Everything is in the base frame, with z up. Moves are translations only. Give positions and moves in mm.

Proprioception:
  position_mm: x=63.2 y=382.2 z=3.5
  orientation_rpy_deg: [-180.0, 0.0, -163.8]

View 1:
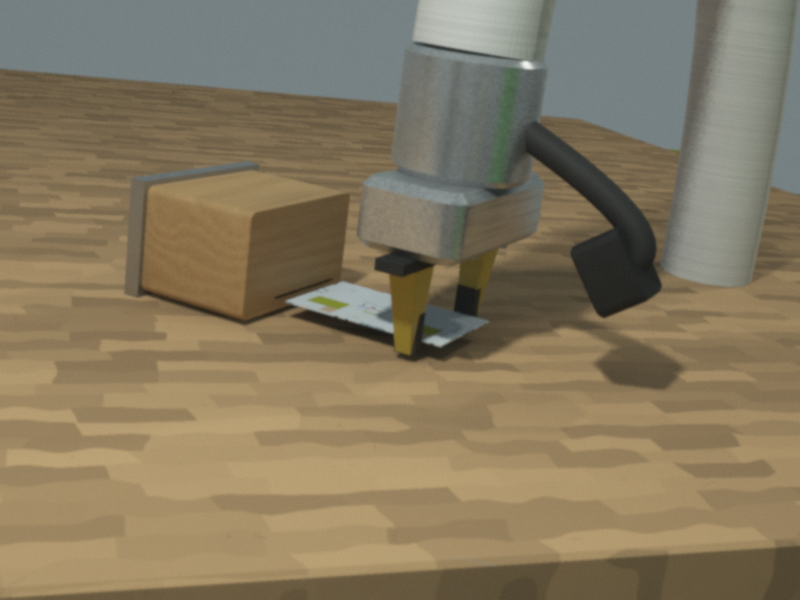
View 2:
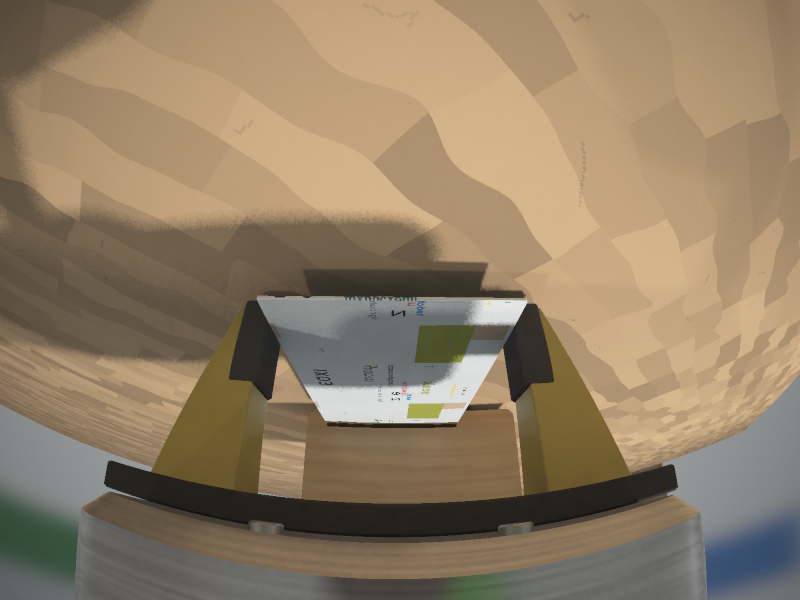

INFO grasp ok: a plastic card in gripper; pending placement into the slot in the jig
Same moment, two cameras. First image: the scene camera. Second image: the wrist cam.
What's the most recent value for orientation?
[-180.0, 0.0, -163.8]

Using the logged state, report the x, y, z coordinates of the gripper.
x=63.2 y=382.2 z=3.5
